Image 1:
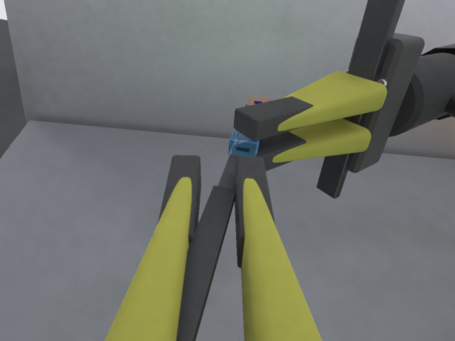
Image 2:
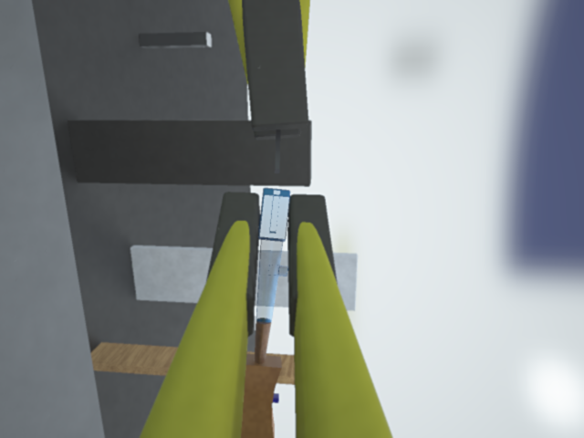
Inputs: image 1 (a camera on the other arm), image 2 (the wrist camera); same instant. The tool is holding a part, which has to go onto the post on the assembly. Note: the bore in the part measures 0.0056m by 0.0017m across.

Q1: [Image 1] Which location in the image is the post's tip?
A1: (236, 156)
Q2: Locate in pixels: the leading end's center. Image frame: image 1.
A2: (242, 149)
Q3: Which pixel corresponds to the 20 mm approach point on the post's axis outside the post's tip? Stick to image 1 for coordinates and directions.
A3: (244, 134)
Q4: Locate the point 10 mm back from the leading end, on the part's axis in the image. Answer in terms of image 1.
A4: (246, 139)
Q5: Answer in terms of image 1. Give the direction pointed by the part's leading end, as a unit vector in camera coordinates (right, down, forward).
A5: [-0.20, 0.46, -0.86]
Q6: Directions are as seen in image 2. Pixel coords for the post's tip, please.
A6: (277, 171)
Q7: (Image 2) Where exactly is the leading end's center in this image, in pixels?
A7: (276, 192)
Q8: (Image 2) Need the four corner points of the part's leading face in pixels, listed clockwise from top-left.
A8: (263, 186), (290, 189), (289, 197), (264, 195)
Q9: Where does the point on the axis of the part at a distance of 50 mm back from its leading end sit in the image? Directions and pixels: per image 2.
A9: (256, 387)
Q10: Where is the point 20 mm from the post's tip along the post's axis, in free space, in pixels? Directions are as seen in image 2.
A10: (275, 244)
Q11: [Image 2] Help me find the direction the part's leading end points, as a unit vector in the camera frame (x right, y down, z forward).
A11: [0.09, -0.99, 0.13]
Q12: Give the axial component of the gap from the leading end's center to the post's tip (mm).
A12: 6 mm
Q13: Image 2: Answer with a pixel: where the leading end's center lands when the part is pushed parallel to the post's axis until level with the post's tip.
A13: (277, 169)
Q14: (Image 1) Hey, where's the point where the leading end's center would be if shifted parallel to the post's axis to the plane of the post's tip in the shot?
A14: (239, 157)
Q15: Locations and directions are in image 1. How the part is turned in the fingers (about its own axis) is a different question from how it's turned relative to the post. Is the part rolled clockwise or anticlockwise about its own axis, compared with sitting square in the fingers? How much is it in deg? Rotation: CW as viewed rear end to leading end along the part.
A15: 0°
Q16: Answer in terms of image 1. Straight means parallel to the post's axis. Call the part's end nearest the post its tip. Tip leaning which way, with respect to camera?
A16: Toward the camera.
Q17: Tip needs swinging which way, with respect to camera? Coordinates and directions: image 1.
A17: Away from the camera.
